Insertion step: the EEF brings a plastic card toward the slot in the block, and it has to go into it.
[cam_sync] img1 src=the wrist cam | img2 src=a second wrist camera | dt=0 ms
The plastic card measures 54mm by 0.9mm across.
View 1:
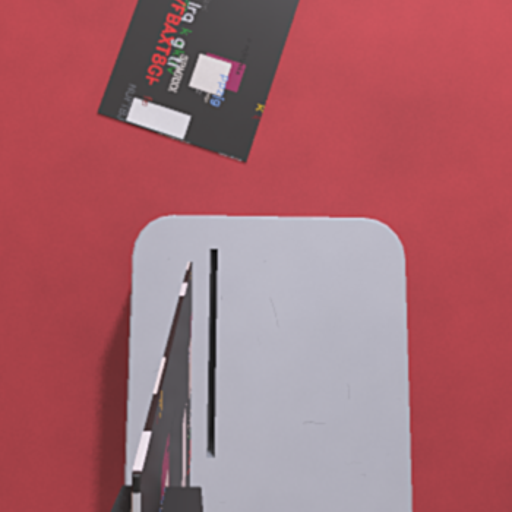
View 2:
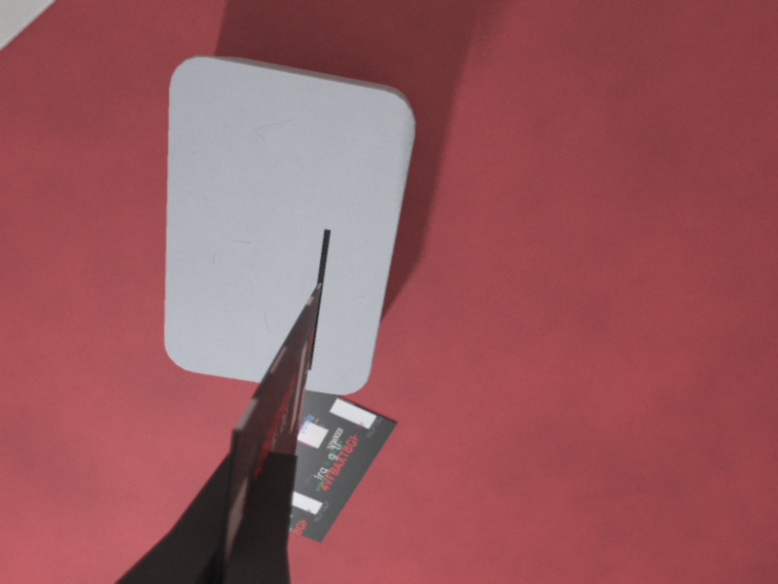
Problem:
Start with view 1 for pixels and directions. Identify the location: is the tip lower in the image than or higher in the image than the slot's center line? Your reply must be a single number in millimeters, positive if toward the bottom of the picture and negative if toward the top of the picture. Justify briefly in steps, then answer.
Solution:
Tip at (189, 388), slot at (212, 350)
Gap along the axis ≈ 49.1 mm
Pushed straight in, it lands at (200, 349)
Its miss has a component of 1.0 px toward the top of the picture
Scale that way ≈ 3.78 px/mm
Offset = 1.0 / 3.78 = 0.3 mm
Final answer: -0.3

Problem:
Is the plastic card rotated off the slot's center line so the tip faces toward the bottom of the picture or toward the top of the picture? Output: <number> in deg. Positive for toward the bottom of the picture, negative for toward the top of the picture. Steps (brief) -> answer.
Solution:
Tip at (189, 388)
30 mm back along its center line: (178, 459)
If it were straight, that would be at (178, 425)
The difference has a component of 34.8 px toward the bottom of the picture
At about 6.19 px/mm, that's 34.8 / 6.19 = 5.6 mm
Its back end leans asin(5.6 / 30) = 11° that way, so its tip points toward the top of the picture
Final answer: -11

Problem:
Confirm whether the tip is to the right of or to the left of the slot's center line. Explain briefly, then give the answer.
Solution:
Tip at (189, 388), slot at (212, 350)
Gap along the axis ≈ 49.1 mm
Pushed straight in, it lands at (200, 349)
Its miss has a component of 12.2 px to the left
Scale that way ≈ 3.61 px/mm
Offset = 12.2 / 3.61 = 3.4 mm
Final answer: left

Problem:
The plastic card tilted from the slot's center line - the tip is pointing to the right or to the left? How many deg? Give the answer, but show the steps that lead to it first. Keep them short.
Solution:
Tip at (189, 388)
30 mm back along its center line: (178, 459)
If it were straight, that would be at (178, 425)
The difference has a component of 0.2 px to the left
At about 5.8 px/mm, that's 0.2 / 5.8 = 0.0 mm
Its back end leans asin(0.0 / 30) = 0° that way
Final answer: 0°

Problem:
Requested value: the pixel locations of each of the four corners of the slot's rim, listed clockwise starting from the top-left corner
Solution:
(209, 249), (217, 249), (214, 457), (206, 457)

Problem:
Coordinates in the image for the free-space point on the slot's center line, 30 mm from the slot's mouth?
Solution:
(208, 371)

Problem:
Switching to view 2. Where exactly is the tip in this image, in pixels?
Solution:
(305, 378)

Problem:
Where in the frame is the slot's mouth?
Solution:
(317, 303)

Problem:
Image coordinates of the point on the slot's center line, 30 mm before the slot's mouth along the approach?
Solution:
(304, 343)

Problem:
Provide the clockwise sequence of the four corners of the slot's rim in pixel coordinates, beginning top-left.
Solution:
(324, 229), (330, 230), (311, 370), (305, 369)

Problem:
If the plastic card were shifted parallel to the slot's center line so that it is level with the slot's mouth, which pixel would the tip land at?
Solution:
(326, 305)

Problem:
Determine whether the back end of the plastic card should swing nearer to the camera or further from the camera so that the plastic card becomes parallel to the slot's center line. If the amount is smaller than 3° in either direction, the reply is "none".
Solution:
further
